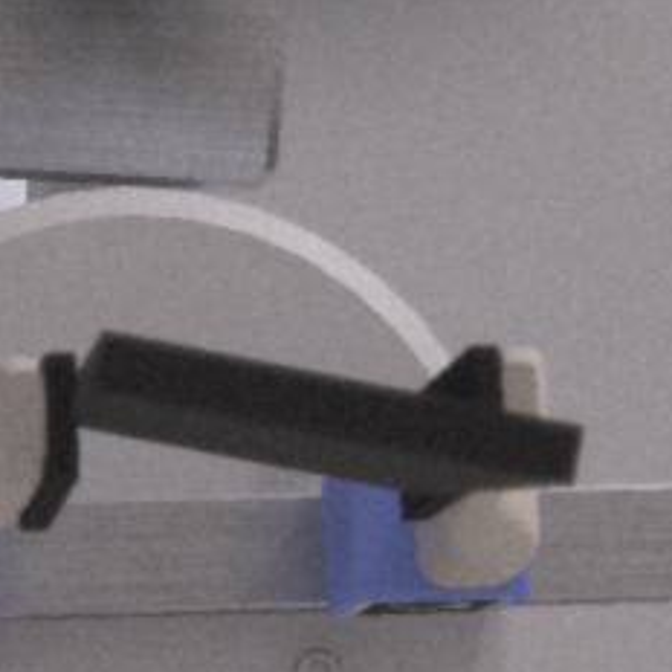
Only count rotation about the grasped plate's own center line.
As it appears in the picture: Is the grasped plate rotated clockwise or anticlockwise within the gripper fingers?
Clockwise
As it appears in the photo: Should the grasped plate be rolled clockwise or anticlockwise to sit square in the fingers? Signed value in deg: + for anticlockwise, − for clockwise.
12
